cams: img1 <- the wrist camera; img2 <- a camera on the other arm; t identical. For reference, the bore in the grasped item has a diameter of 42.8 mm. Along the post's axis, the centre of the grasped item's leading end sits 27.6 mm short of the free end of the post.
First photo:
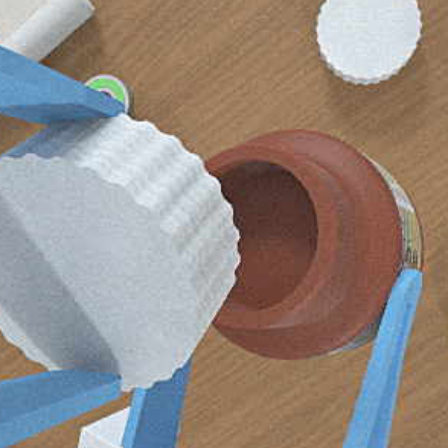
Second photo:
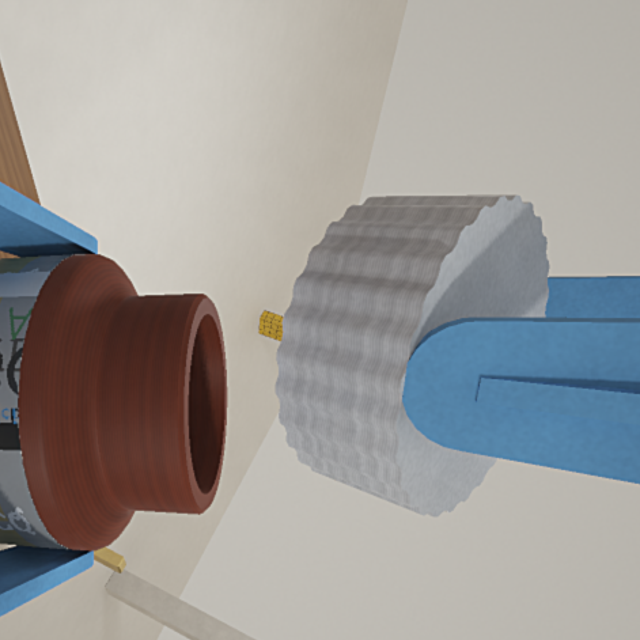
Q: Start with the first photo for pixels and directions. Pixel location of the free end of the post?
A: (244, 234)
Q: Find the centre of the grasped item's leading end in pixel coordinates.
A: (124, 228)
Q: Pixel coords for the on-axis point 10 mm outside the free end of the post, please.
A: (223, 229)
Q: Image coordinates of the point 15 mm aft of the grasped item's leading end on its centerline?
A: (82, 270)
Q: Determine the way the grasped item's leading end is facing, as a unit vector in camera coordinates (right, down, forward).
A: [0.36, -0.49, 0.80]
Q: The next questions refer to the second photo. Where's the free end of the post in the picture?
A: (209, 404)
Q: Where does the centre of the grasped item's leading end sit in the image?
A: (365, 343)
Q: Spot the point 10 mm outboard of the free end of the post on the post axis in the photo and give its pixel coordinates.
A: (262, 404)
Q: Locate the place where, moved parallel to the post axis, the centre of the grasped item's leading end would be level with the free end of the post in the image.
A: (204, 345)
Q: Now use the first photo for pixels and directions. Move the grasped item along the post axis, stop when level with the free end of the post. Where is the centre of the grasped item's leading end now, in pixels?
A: (198, 241)
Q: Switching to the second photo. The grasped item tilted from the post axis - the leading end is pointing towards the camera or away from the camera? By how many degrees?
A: Away, 33°
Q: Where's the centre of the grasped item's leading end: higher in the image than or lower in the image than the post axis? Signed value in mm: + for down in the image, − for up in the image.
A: -11
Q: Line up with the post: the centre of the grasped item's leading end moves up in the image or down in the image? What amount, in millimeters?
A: Down, 11 mm
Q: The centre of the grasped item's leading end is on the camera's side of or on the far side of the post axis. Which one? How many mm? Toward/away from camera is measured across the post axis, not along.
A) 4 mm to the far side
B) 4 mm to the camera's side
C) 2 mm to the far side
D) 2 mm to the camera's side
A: B
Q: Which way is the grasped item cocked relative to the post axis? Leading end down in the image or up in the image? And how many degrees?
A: Up, 12°
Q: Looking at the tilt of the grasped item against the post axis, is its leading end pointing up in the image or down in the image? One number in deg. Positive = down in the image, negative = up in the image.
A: -12
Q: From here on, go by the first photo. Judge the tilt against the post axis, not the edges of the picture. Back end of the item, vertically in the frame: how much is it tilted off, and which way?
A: 33°, down
